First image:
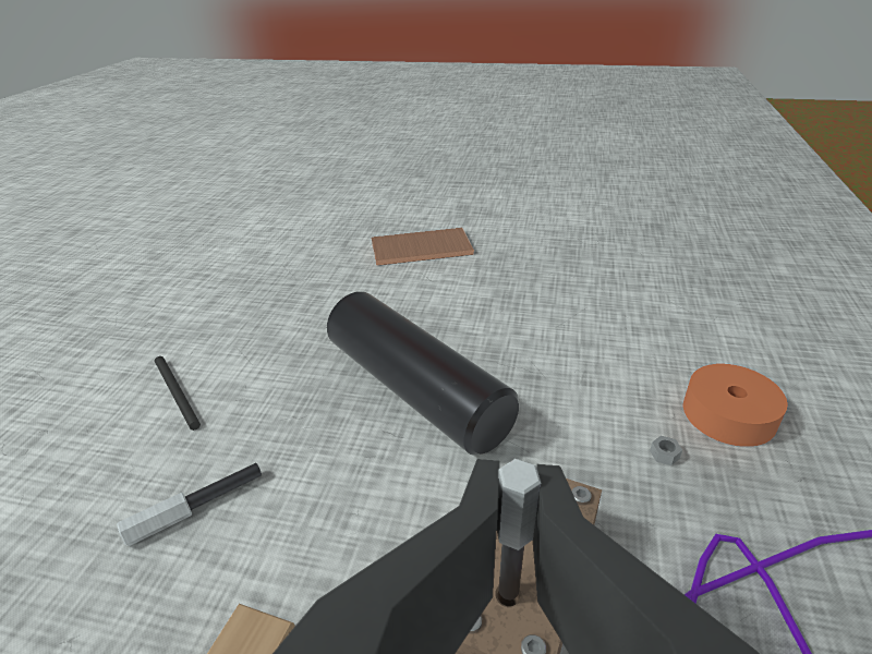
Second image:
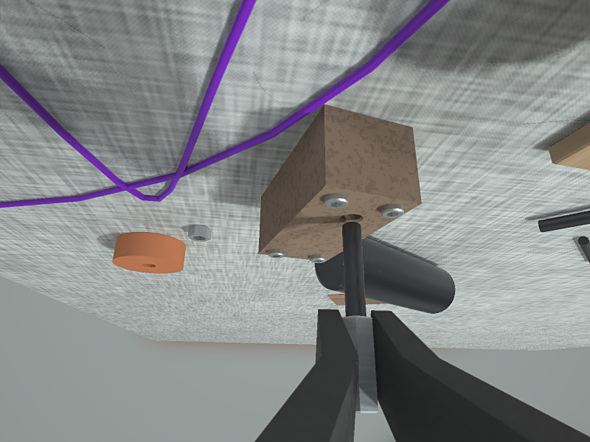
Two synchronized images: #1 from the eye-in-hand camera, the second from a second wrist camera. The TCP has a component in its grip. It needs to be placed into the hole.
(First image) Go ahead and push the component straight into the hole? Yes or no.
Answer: No. Swing the component's rear end 2° away from the camera, pivoting on its leading end. Then push it straight in.
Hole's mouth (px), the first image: [508, 594]
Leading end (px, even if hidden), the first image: [508, 590]
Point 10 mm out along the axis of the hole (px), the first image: [510, 573]
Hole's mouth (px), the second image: [351, 218]
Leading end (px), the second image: [351, 224]
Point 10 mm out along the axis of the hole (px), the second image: [352, 251]
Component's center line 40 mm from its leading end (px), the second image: [358, 373]
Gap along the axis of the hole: 1.9 mm
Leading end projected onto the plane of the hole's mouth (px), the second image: [351, 218]
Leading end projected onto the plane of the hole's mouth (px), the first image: [508, 594]
